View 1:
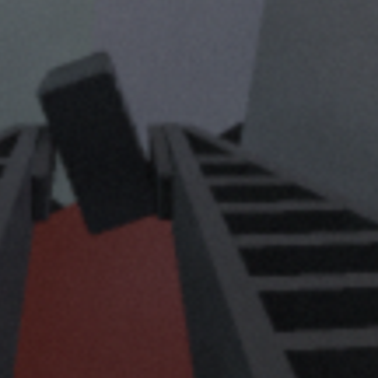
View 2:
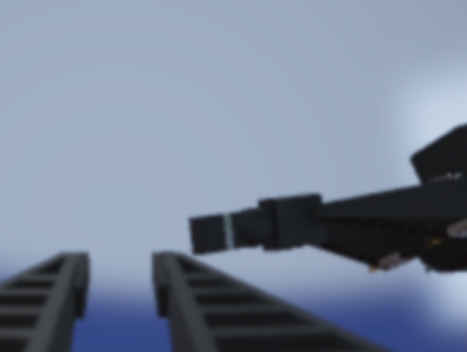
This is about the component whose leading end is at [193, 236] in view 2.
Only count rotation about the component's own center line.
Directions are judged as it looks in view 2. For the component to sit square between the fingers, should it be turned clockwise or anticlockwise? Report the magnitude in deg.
19° anticlockwise

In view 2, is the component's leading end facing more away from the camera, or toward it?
Toward

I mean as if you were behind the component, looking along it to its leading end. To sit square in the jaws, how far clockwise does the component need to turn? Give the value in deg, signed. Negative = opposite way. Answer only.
19

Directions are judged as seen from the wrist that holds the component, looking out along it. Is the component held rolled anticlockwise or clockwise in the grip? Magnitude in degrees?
19° anticlockwise
